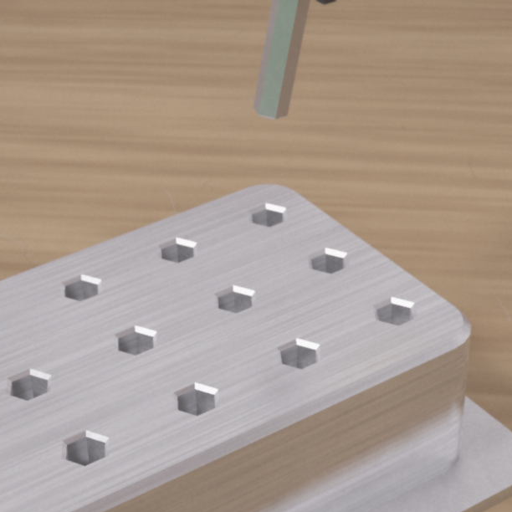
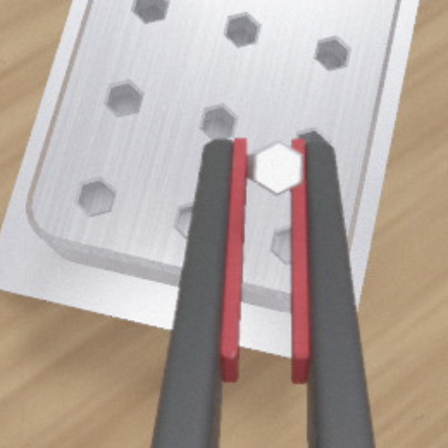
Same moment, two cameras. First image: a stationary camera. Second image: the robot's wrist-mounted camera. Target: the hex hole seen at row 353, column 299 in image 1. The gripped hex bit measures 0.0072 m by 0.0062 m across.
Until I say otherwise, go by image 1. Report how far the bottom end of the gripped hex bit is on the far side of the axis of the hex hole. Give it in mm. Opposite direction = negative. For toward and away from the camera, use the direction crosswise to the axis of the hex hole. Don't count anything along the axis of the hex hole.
35.7
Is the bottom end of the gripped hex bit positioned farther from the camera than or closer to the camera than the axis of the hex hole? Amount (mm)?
Farther, 35.7 mm
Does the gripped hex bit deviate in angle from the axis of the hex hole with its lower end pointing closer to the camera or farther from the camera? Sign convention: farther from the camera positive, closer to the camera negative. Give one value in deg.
-8.1
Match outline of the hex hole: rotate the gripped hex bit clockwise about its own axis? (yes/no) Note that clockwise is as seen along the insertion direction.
Yes
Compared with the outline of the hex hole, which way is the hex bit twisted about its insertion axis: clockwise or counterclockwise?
It's twisted counterclockwise.
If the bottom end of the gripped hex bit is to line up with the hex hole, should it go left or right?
Right
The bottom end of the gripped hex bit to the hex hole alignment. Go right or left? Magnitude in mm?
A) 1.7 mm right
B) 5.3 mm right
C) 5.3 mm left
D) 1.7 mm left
B
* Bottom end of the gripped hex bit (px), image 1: (269, 113)
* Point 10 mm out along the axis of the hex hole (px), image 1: (298, 312)
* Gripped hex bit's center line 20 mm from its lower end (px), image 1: (288, 16)
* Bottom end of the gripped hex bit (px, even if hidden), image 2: (259, 166)
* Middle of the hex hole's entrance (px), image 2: (123, 98)
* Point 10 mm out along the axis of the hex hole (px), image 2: (121, 84)
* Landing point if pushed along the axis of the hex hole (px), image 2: (244, 199)
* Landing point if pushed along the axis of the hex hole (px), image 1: (272, 251)
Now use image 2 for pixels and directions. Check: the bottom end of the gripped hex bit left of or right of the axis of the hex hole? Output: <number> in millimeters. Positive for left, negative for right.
-27.9
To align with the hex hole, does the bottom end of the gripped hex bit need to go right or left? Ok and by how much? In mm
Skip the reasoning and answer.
Left, 27.9 mm
